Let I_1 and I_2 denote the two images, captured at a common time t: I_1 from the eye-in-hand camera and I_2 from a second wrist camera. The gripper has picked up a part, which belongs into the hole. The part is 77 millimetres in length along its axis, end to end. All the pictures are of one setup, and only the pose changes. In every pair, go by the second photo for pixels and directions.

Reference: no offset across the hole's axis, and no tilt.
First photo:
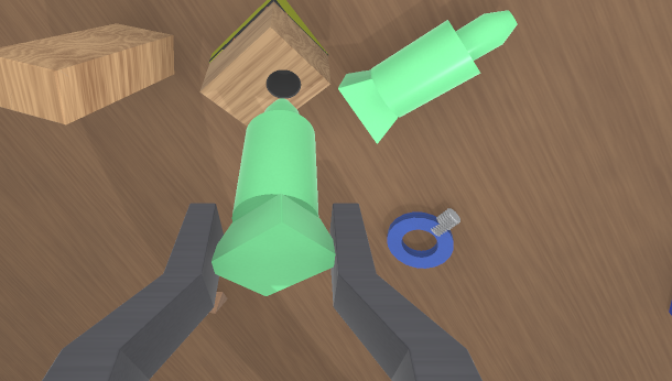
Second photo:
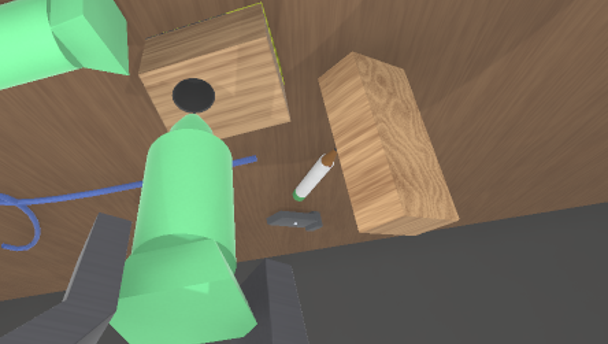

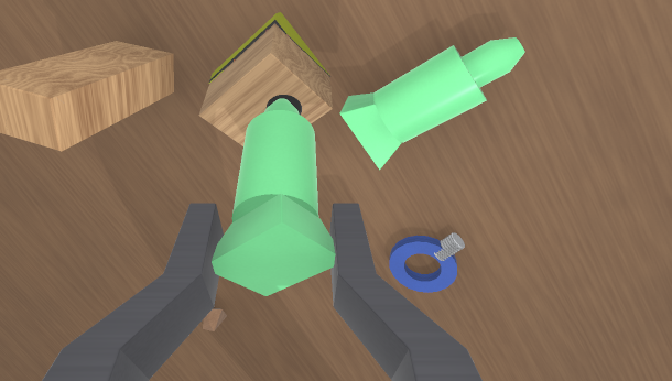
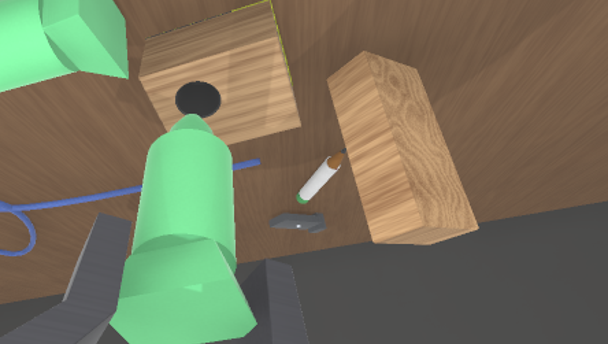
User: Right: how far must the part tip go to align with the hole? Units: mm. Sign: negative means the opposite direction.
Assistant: +2

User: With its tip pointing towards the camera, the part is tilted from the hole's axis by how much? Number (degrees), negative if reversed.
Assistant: 0

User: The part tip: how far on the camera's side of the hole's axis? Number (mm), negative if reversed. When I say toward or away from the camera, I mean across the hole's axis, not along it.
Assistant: -6

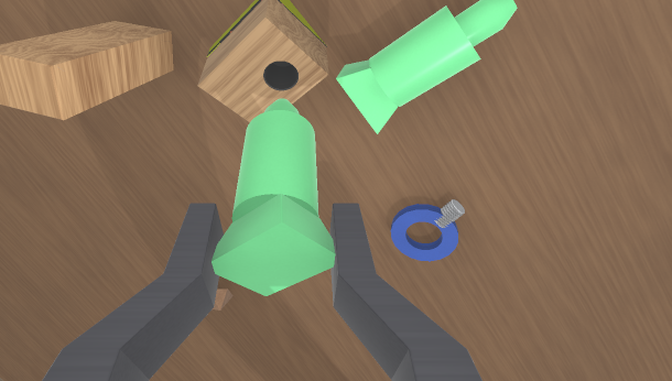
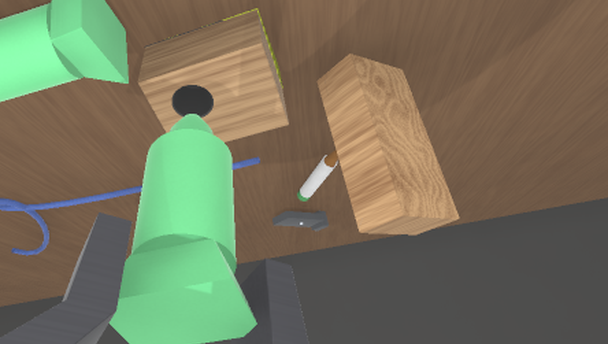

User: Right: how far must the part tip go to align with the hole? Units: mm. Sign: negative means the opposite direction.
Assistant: 0

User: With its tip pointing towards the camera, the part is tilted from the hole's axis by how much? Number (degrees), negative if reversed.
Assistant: 0

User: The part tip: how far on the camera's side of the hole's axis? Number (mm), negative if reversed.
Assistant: +4

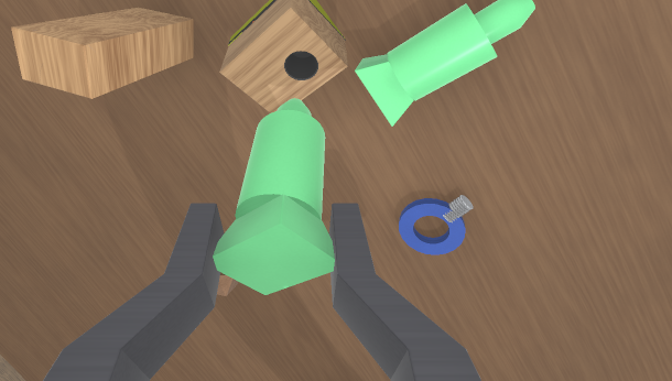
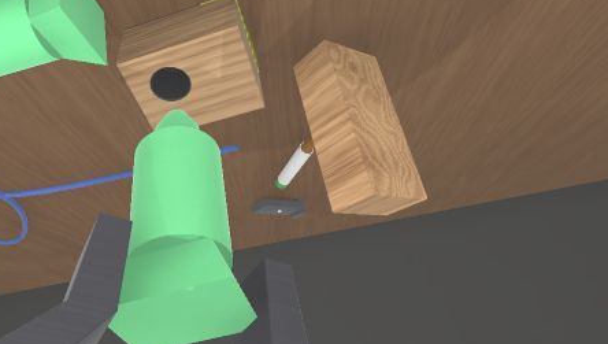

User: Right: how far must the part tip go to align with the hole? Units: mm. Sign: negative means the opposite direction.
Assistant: -3

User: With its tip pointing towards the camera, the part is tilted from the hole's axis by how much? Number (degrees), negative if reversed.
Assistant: +1

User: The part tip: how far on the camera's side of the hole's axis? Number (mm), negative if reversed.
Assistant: +4

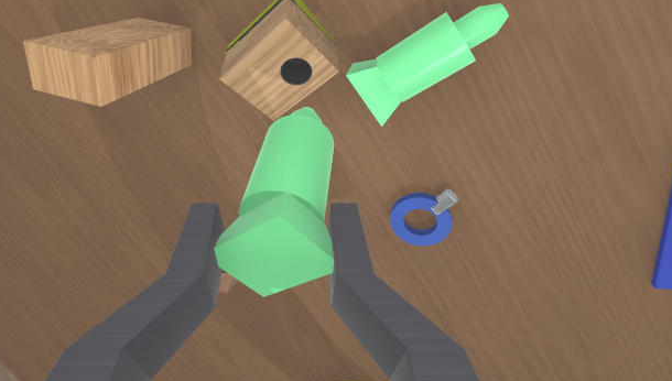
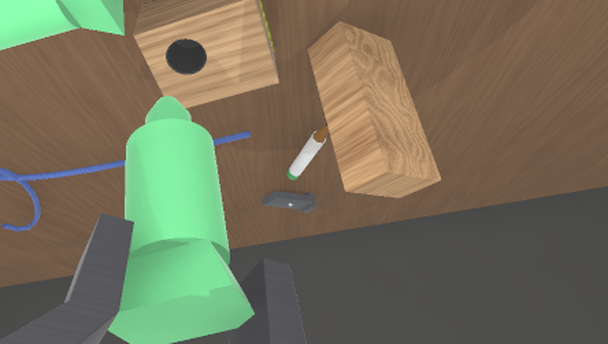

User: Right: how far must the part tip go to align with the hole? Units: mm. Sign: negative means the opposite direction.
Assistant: +5

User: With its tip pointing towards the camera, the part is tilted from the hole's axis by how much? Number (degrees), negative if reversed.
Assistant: +6

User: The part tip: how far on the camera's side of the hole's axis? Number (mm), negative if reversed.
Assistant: +1

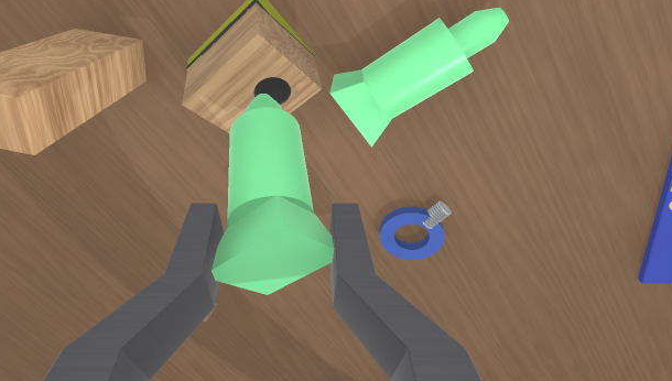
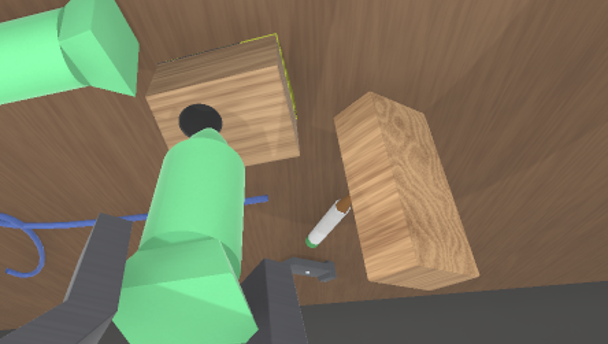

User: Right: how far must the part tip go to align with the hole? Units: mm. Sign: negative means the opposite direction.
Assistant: -4

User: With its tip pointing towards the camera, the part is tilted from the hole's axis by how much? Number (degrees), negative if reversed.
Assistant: 0

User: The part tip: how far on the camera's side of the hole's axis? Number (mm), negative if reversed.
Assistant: -2
